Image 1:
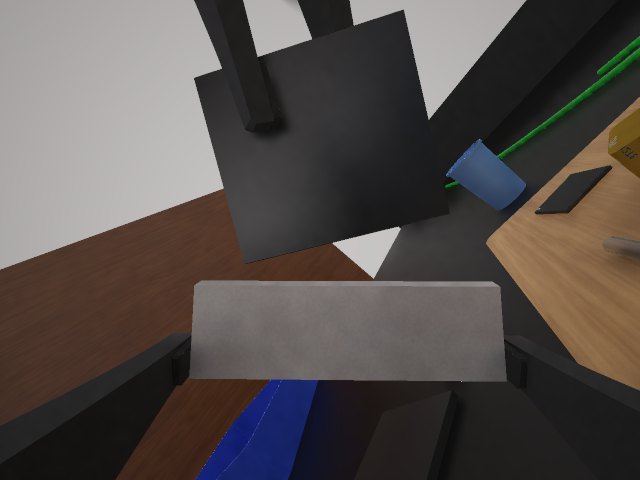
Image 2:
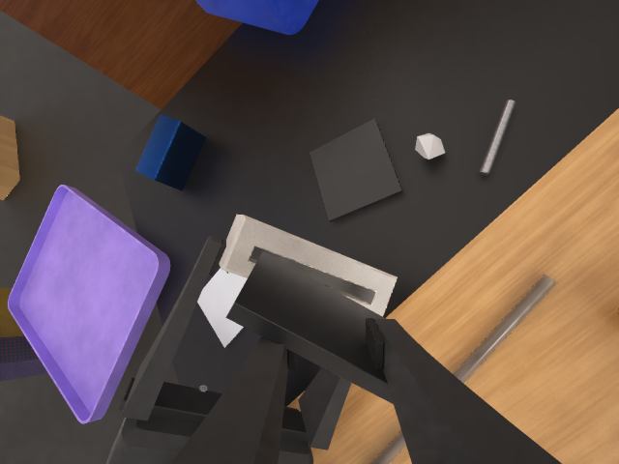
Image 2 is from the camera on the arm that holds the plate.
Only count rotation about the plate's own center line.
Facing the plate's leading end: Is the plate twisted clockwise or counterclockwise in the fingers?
Counterclockwise
